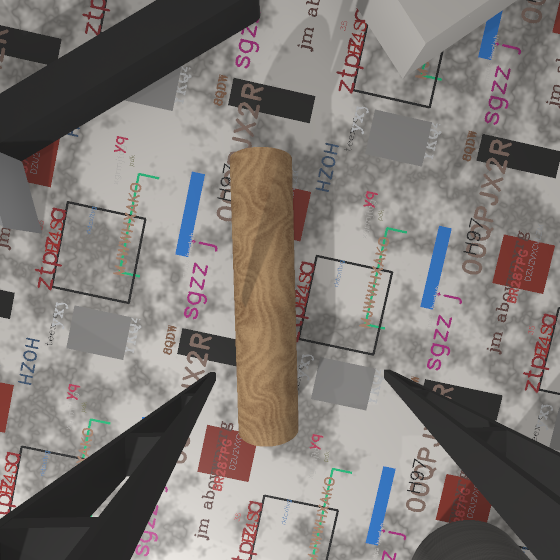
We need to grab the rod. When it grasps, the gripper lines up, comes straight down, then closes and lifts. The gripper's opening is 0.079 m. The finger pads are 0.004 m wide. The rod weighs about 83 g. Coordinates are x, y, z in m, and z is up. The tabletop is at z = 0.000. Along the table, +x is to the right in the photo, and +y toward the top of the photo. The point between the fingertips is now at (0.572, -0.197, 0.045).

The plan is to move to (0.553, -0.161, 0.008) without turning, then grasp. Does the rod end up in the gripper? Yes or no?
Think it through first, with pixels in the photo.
Open fingertips: (197, 293) and (330, 291)
Their height above the table: 0.008 m
Way in: clear.
The fingers overlap it by 0.026 m from their tips.
Width at the pads: 0.033 m
Once gripped, the pads press on it head-on.
Weight: about 83 g
Center of mass: (264, 296), 0.002 m horizontally from the middle of where it's gripped
The pads can hold that.
Answer: Yes

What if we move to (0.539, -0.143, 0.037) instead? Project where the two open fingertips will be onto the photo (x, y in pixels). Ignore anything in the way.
(150, 260) and (312, 258)

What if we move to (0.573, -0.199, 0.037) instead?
(221, 373) and (380, 370)

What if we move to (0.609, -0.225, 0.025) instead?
(294, 412) and (438, 410)
